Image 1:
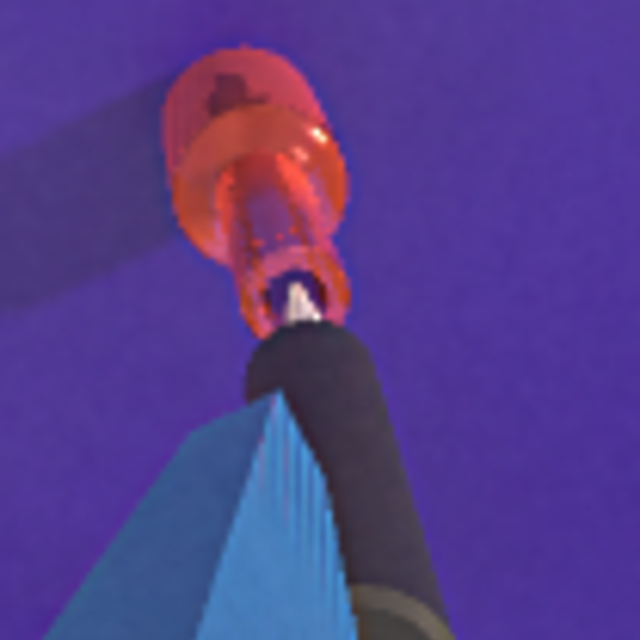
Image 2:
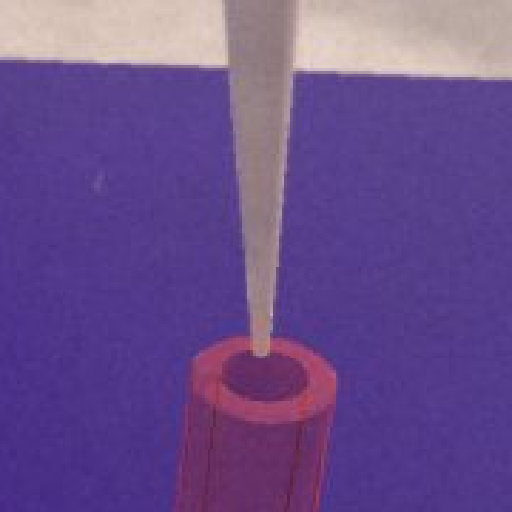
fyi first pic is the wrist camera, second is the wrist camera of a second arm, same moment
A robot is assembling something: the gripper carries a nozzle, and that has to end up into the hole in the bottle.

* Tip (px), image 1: x=296, y=289
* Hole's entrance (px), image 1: x=295, y=300
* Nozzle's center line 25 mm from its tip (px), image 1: x=304, y=341
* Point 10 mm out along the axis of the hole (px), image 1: x=305, y=330
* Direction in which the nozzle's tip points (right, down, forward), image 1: [-0.17, -0.28, 0.94]
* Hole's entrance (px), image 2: x=263, y=375
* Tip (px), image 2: x=260, y=352
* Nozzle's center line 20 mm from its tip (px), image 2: x=261, y=152
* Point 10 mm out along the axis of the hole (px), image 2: x=276, y=285
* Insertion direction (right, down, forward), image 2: [0.03, 0.77, 0.64]
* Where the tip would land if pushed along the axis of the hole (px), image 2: x=259, y=364
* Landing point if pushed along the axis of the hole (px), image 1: x=295, y=286

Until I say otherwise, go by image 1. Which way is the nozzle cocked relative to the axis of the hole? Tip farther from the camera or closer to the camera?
Farther

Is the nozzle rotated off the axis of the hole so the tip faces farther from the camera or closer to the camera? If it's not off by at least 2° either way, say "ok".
Farther

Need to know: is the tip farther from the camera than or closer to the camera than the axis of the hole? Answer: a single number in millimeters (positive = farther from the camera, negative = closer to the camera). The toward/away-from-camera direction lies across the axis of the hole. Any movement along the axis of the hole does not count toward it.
-1.7

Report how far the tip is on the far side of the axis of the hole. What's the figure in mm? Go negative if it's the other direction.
-1.7

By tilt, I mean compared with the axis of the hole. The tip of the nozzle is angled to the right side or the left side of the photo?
It is angled to the right side.

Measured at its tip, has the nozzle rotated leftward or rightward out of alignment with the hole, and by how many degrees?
Rightward, 2.2°

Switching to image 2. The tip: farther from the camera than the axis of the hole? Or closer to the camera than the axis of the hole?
Farther
